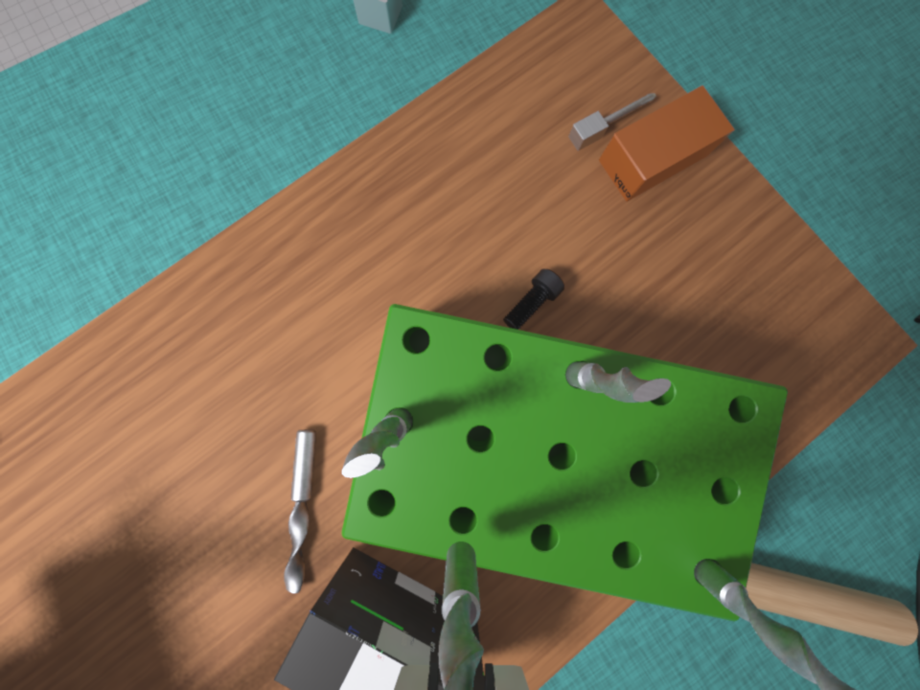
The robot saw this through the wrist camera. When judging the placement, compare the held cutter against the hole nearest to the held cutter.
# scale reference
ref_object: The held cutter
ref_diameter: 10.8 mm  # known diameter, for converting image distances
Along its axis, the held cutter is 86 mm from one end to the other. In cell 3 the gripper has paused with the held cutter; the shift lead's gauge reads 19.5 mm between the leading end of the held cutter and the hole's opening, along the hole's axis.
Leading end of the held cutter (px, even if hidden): (461, 555)
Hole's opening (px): (463, 520)
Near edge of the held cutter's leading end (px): (461, 543)
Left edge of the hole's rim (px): (449, 520)
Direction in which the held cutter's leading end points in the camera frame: [0.00, 0.10, 1.00]
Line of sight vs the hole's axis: 23 degrees
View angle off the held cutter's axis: 21 degrees
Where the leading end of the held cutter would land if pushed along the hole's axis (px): (461, 531)
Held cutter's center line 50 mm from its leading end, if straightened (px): (461, 656)
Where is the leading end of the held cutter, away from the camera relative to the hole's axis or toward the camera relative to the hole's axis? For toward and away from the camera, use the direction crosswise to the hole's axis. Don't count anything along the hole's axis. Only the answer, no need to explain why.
Away
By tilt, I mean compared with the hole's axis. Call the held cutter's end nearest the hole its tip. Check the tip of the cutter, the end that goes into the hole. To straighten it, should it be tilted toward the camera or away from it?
Toward the camera
